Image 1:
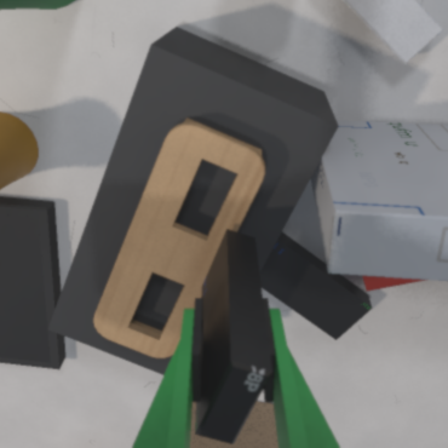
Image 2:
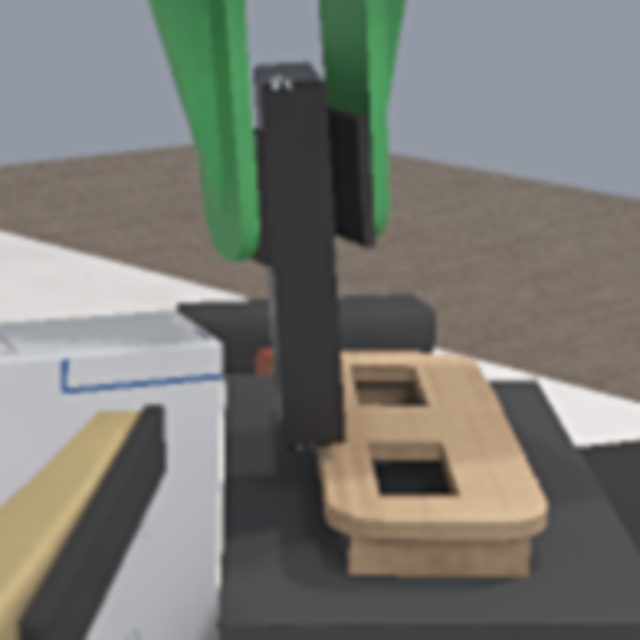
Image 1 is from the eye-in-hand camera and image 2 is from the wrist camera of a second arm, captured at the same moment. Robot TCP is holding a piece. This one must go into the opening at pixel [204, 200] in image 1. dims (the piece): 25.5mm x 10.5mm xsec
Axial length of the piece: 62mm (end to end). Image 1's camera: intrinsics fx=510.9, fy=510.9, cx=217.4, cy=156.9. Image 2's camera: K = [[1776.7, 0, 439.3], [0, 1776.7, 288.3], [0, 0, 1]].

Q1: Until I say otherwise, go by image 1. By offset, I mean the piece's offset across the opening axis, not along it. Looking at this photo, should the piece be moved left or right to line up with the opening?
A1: It should be moved left.
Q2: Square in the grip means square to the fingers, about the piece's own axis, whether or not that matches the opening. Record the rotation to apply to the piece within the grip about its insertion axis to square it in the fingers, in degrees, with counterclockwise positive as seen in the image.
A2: +20.3°
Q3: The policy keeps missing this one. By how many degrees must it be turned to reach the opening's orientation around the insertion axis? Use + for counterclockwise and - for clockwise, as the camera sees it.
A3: -2.3°
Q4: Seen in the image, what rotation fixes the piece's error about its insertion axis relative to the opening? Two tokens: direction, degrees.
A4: clockwise 2.3
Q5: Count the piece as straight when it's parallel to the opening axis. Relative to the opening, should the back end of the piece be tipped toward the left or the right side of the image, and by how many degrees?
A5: Toward the left side, 5.5 degrees
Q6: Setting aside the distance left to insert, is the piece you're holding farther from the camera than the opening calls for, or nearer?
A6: Farther
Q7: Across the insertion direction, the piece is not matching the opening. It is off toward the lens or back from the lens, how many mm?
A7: Back from the lens, 21 mm.
